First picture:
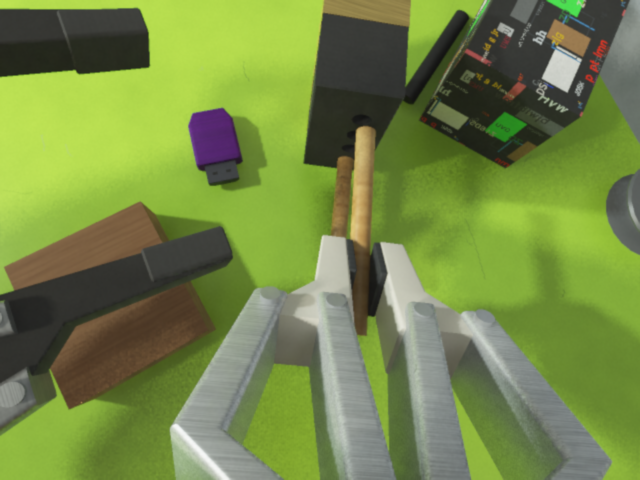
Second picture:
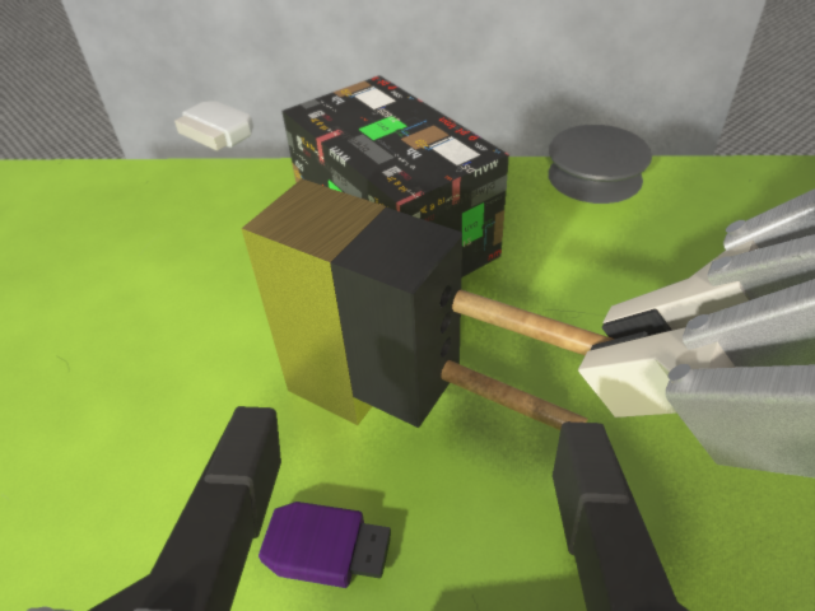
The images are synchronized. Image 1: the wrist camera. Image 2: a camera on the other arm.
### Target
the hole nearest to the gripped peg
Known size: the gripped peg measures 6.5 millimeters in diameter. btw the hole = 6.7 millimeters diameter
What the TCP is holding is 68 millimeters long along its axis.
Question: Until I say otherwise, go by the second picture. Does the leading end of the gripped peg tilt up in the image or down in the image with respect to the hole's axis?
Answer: down

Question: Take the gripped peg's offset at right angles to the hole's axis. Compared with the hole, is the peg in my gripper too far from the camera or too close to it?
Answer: It's too far from the camera.

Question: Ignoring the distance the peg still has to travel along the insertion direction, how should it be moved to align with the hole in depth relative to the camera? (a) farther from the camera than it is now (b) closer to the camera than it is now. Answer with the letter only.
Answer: b

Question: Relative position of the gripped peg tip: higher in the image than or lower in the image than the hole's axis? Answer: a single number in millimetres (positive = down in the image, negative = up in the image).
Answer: 0.0

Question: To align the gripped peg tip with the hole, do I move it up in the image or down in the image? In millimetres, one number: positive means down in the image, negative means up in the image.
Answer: 0.0
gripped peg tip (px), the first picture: [365, 131]
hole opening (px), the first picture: [361, 120]
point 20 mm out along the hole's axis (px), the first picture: [356, 175]
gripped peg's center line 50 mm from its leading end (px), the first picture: [358, 276]
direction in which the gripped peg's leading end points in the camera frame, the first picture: [0.07, -0.96, 0.25]
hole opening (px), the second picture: [445, 296]
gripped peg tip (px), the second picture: [457, 300]
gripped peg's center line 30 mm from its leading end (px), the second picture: [560, 334]
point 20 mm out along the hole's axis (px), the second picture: [511, 320]
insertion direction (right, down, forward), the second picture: [-0.86, -0.34, 0.39]
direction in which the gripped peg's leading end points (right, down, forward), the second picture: [-0.87, -0.30, 0.40]
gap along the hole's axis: 2.6 mm
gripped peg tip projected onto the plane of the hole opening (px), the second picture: [449, 297]
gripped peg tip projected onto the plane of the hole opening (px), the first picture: [366, 124]
